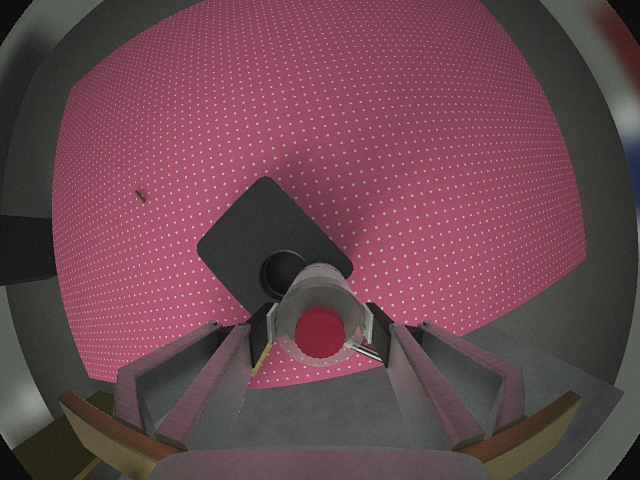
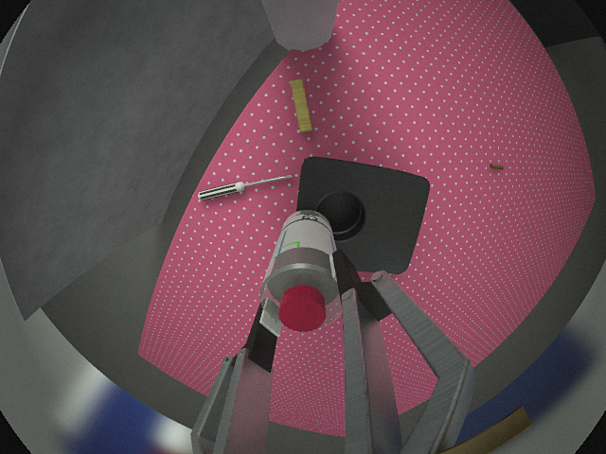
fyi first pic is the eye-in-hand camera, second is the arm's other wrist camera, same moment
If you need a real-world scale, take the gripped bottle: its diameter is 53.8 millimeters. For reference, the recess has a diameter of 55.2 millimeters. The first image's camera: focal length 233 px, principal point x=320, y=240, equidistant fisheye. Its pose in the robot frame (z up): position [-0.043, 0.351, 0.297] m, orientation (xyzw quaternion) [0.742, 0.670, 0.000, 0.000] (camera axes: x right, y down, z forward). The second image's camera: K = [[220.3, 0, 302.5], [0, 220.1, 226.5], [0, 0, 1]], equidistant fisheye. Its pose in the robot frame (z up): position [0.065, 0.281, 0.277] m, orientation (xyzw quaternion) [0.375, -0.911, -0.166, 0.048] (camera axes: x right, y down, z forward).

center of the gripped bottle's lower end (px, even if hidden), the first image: x=320, y=287
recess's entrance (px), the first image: x=284, y=277
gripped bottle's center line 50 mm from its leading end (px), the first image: x=320, y=299
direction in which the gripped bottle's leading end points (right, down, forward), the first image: [0.00, 0.00, 1.00]
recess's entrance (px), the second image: x=340, y=217
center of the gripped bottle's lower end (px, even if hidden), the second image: x=306, y=233
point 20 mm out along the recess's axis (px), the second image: x=343, y=223
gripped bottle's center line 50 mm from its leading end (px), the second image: x=305, y=254
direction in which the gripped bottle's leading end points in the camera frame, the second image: [0.04, -0.34, 0.94]
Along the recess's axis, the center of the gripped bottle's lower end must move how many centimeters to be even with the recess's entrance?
Can't tell exactly at this size: about 0.10 to 2.70 cm. A closer look would help.
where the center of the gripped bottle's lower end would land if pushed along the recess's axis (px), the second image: x=307, y=231
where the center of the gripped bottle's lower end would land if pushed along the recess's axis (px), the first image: x=320, y=286
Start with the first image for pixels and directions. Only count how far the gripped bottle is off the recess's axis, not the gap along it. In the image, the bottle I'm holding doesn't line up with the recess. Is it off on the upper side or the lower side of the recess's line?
lower
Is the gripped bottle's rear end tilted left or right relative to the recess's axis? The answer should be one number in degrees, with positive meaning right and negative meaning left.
0
